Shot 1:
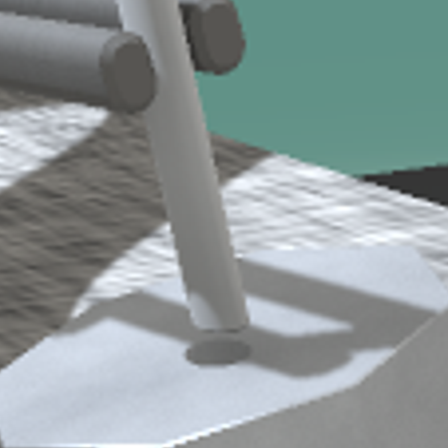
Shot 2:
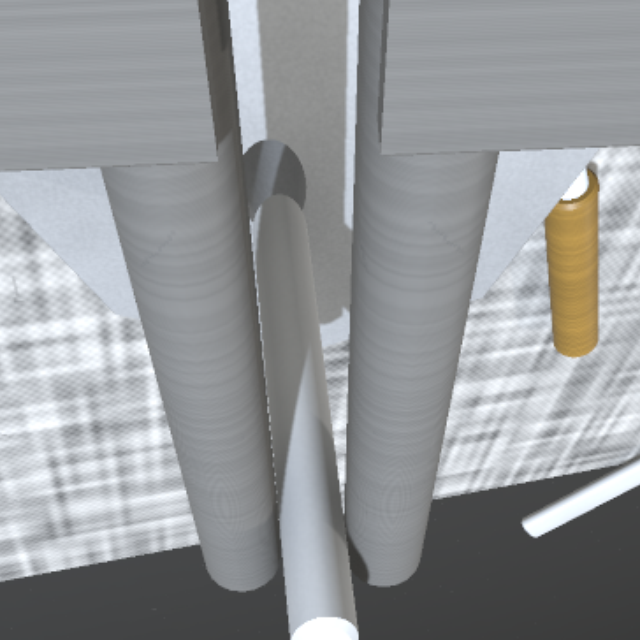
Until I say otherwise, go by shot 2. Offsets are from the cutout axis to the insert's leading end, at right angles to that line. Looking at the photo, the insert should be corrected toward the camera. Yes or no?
Yes
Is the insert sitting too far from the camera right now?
Yes
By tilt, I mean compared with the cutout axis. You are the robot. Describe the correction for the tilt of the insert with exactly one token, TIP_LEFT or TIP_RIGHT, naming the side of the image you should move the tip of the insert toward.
TIP_RIGHT
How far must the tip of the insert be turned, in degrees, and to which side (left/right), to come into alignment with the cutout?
4 degrees, right
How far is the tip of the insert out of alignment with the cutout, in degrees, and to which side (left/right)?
4 degrees, left
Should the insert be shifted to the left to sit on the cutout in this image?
Yes
